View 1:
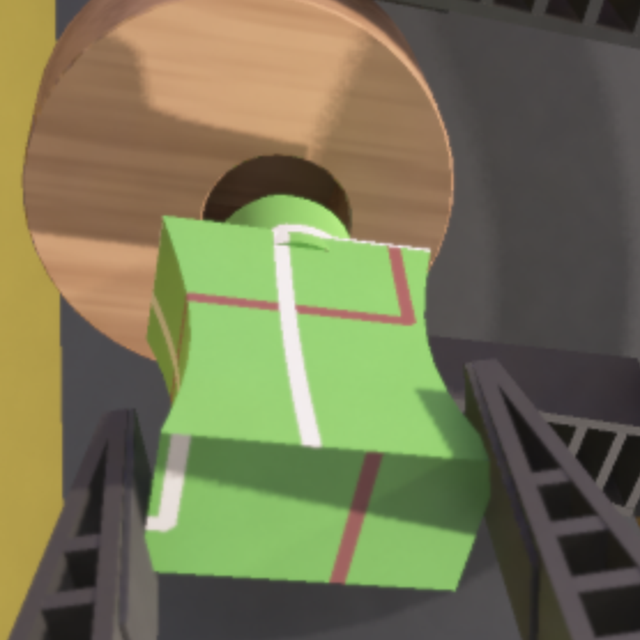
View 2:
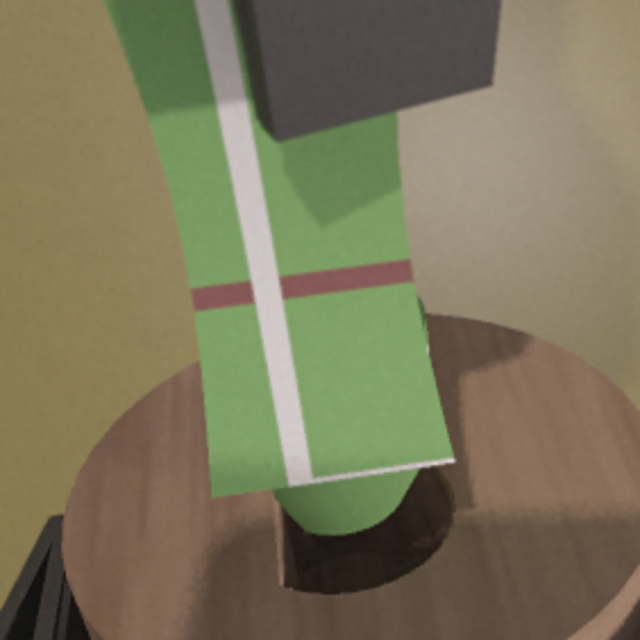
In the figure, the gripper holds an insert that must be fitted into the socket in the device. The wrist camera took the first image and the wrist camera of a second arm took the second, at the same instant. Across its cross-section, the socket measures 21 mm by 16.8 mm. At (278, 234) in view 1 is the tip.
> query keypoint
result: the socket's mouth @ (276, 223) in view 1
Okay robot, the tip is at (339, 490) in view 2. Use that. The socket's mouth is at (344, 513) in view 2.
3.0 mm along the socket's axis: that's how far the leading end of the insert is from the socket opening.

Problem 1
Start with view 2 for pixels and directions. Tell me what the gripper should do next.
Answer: It's lined up and straight, so slide it straight in.
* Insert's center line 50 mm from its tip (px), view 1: (311, 466)
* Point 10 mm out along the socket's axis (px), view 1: (281, 260)
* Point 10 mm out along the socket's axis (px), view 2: (330, 432)
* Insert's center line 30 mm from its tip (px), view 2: (293, 202)
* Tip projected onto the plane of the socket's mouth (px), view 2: (343, 513)
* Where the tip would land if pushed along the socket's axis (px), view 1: (276, 224)
